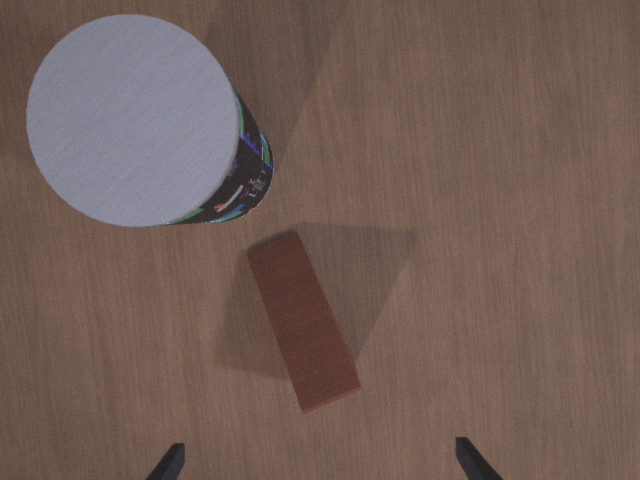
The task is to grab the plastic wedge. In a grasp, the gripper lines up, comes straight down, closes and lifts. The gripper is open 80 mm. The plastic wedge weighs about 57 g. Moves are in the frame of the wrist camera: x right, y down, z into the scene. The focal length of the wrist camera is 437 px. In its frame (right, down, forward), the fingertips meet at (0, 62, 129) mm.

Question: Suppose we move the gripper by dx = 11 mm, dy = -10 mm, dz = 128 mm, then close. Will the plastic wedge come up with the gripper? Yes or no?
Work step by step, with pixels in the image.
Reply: Open fingertips: (270, 329) and (406, 326)
Their height above the table: 7 mm
Way in: clear.
The fingers overlap it by 24 mm from their tips.
Width at the pads: 35 mm
Once gripped, the pads press on it about 15° from head-on.
Weight: about 57 g
Center of mass: (309, 333), 2 mm horizontally from the middle of where it's gripped
The pads can hold that.
Answer: Yes

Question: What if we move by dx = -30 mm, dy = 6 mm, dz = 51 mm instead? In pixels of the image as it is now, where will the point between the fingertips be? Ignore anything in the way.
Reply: (248, 404)

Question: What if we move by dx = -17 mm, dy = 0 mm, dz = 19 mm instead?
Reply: (270, 421)

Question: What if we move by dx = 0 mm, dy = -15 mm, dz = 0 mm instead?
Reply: (320, 398)

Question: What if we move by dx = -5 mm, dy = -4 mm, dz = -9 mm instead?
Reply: (303, 450)
